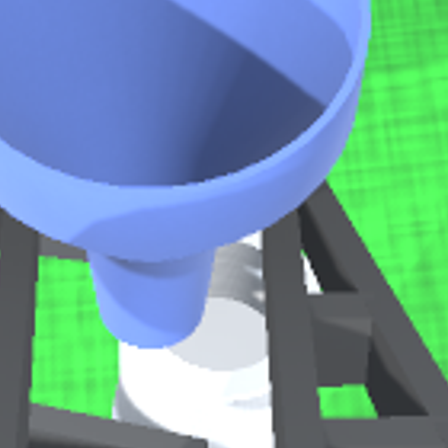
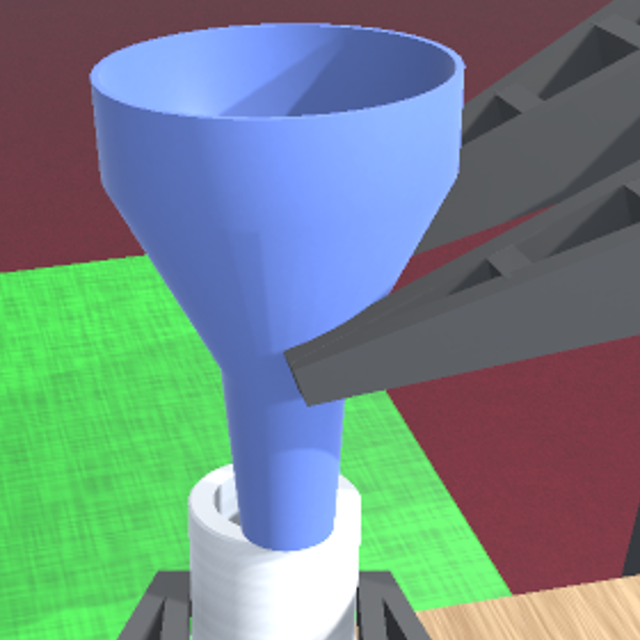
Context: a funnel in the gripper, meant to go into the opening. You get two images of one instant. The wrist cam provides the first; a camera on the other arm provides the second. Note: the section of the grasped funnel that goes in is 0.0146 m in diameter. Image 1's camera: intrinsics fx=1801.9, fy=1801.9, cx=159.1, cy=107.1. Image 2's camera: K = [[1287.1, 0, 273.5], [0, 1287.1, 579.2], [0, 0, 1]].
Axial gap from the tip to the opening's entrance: 0.6 mm
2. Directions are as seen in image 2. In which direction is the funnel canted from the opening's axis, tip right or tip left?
Right
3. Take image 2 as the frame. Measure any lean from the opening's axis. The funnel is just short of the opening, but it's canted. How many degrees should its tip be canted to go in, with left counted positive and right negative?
+2°
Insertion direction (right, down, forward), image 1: [0.00, 0.51, 0.86]
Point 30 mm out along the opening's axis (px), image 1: (231, 171)
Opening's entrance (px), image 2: (274, 498)
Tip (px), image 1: (151, 300)
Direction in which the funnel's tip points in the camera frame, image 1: [0.00, 0.54, 0.84]
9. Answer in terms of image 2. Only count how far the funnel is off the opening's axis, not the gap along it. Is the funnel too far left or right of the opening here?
right
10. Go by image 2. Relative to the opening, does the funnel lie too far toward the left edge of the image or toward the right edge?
It lies too far toward the right edge.
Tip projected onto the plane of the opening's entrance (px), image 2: (287, 529)
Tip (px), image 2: (287, 525)
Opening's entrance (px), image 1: (220, 303)
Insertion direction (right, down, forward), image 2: [-0.01, 0.82, 0.57]
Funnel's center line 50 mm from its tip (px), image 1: (149, 36)
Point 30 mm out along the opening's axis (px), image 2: (276, 277)
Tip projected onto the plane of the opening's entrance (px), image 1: (151, 303)
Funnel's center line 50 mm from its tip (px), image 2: (278, 113)
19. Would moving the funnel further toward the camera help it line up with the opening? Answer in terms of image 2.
No
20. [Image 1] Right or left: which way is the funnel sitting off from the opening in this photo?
left
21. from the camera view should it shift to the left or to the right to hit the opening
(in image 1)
to the right
